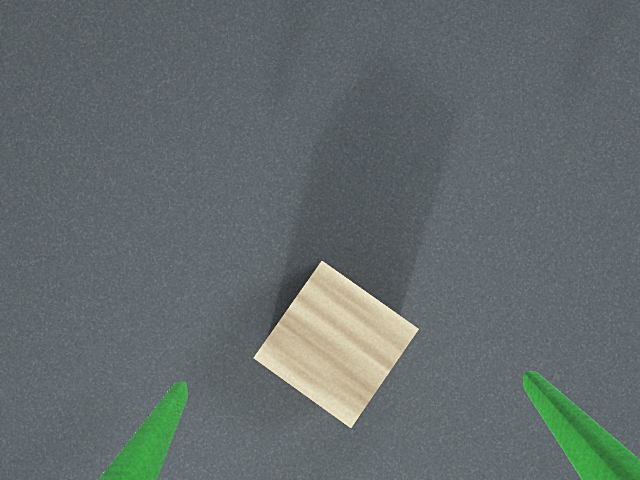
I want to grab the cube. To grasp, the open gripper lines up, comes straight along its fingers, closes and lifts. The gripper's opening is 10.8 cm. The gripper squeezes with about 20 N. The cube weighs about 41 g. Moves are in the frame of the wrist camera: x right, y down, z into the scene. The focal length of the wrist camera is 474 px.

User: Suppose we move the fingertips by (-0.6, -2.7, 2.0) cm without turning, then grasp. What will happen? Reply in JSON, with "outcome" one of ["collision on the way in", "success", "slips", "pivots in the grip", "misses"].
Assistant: {"outcome": "slips"}

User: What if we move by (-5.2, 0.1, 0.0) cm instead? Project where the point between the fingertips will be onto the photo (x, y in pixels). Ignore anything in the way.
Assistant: (192, 387)

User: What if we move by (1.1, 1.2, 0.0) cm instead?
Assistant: (390, 422)

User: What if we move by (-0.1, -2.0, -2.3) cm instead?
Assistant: (357, 337)

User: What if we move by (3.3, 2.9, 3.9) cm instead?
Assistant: (429, 427)
